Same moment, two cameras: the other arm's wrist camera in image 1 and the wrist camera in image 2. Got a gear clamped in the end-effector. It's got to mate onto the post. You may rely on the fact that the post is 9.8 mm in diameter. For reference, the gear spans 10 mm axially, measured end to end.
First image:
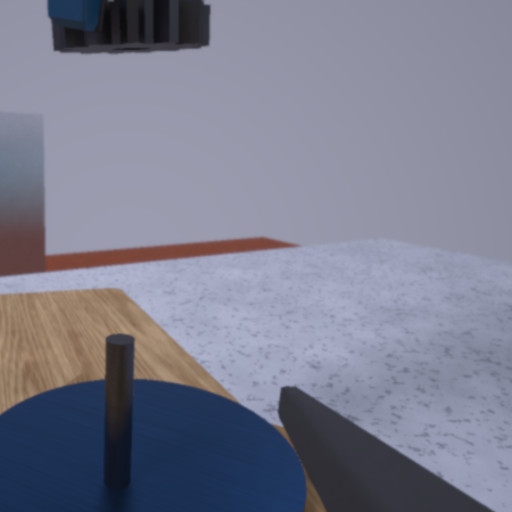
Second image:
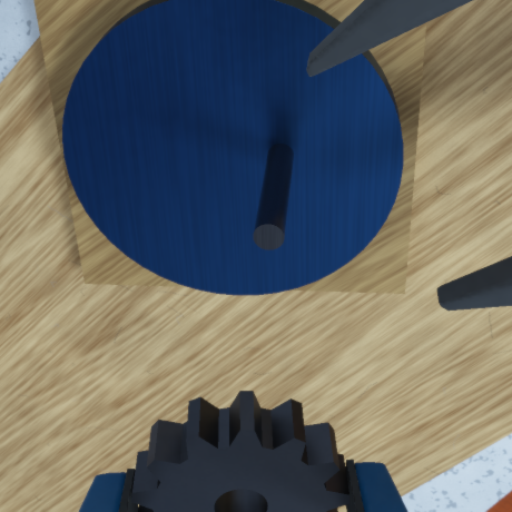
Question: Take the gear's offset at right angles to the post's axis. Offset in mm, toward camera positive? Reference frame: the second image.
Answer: 2.4 mm

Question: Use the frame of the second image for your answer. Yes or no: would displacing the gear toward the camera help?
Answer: No

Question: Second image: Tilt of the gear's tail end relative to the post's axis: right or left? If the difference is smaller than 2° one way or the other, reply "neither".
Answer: right

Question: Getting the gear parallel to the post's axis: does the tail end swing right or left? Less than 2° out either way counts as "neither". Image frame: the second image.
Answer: left

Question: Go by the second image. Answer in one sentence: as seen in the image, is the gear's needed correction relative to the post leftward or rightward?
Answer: Its needed correction is leftward.

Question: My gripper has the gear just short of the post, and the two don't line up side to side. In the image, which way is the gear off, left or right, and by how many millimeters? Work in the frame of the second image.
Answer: Right, 1.3 mm

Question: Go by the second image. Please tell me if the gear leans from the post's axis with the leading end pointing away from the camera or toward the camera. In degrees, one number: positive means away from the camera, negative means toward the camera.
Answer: 1

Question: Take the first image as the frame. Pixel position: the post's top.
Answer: (120, 338)

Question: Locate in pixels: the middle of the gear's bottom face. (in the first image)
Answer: (131, 48)

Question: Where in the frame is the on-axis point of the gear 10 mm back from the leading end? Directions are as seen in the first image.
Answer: (130, 9)

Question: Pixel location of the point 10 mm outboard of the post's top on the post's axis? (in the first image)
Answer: (121, 310)

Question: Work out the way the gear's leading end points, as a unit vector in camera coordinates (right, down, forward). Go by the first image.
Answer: [0.03, 0.94, 0.35]

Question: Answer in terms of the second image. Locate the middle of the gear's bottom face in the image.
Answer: (240, 466)

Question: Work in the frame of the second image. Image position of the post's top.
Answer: (268, 237)

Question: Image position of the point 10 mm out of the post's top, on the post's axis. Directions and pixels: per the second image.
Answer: (265, 256)

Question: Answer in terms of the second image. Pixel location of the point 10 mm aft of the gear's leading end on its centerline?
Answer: (241, 506)

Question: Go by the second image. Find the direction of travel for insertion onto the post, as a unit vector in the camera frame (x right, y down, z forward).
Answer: [0.07, -0.50, 0.86]

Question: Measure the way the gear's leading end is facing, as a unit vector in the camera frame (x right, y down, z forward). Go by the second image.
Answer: [-0.05, -0.50, 0.86]

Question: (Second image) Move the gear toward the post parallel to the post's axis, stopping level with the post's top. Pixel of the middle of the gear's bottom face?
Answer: (273, 231)

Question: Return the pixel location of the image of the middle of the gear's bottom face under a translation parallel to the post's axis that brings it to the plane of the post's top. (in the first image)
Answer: (123, 341)

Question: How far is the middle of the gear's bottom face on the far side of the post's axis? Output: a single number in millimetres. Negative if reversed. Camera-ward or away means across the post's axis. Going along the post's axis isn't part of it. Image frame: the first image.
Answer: -2.5
